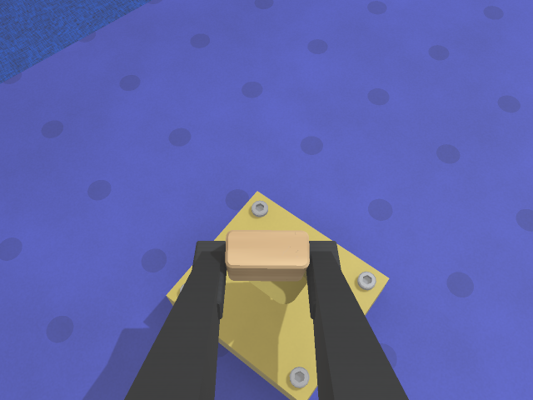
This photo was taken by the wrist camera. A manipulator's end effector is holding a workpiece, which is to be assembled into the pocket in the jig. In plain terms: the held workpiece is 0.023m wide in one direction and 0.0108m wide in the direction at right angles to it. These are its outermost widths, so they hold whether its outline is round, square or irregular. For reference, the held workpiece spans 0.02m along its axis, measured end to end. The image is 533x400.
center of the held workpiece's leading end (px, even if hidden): [265, 264]
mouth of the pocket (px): [267, 267]
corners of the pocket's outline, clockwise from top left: [249, 227], [314, 273], [287, 309], [221, 261]
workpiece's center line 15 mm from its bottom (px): [267, 252]
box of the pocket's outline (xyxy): [221, 227, 314, 309]
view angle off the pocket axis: 21°
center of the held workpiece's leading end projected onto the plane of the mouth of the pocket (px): [266, 278]
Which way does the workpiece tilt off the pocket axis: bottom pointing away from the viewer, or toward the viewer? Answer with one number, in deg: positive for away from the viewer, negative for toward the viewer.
9
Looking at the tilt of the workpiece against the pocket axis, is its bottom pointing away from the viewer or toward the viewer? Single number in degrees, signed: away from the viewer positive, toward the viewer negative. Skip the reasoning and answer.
9
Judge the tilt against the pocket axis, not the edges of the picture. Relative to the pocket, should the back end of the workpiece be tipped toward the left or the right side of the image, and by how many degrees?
Toward the left side, 2 degrees
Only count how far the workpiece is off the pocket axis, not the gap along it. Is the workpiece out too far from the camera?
No
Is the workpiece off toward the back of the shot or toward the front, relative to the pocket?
Toward the front
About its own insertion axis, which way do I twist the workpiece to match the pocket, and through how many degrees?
Clockwise, through 37 degrees.
